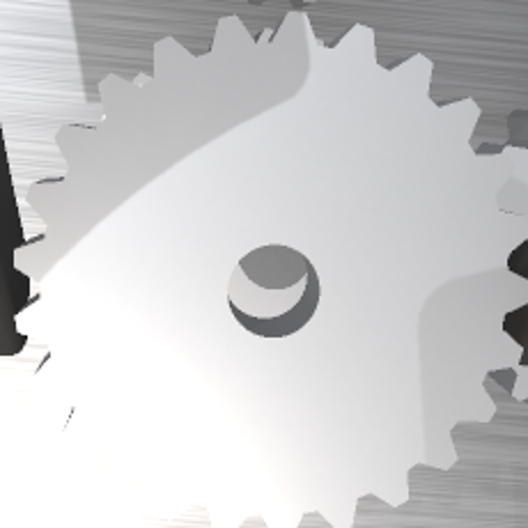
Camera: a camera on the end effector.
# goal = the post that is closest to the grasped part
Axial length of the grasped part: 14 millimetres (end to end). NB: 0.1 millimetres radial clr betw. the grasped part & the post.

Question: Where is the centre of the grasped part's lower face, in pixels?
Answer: (265, 276)
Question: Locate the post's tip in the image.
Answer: (276, 251)
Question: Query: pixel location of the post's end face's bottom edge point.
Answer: (275, 289)
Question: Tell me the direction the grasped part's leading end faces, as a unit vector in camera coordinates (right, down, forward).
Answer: [0.00, -0.30, 0.95]
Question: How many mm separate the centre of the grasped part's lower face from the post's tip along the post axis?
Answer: Unclear from nearly end-on: about 0 to 15 mm. A look from the side would help.
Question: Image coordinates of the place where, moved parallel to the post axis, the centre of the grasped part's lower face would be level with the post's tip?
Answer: (257, 263)
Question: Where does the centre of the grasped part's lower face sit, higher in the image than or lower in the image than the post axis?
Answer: lower
